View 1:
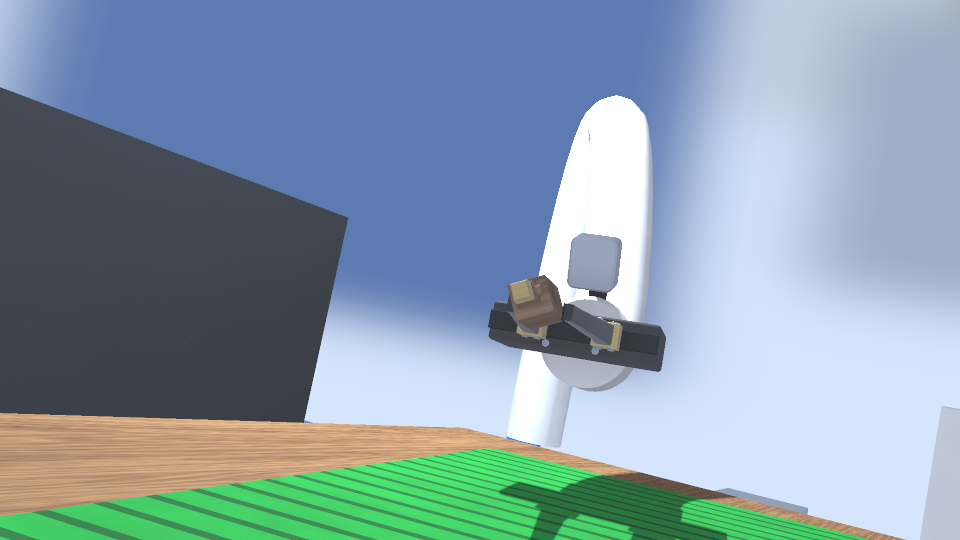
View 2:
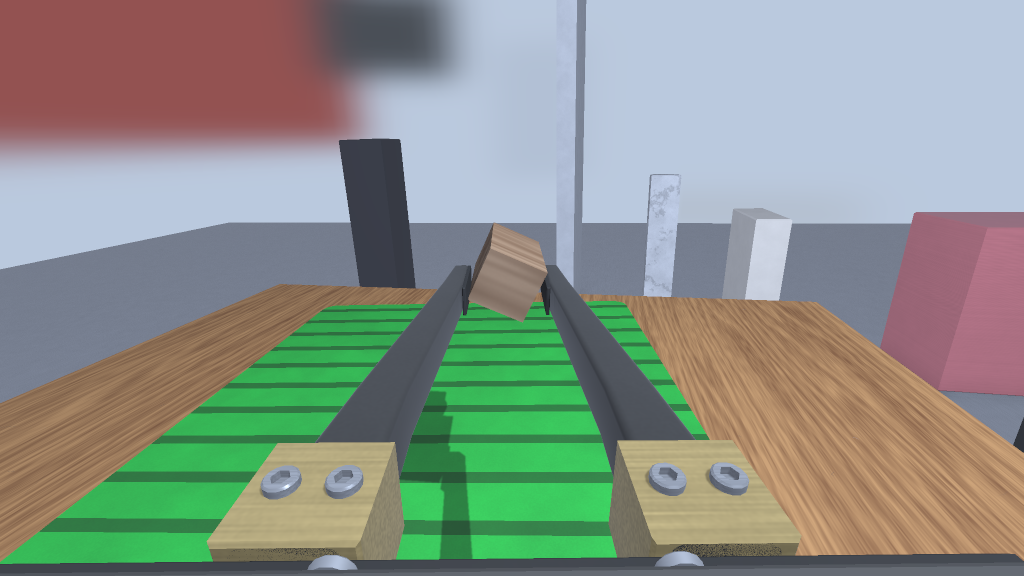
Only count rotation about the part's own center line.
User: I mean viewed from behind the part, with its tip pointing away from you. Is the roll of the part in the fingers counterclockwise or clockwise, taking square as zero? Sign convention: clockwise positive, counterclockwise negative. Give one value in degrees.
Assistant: 24
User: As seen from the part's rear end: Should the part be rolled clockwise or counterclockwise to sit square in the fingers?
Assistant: Counterclockwise
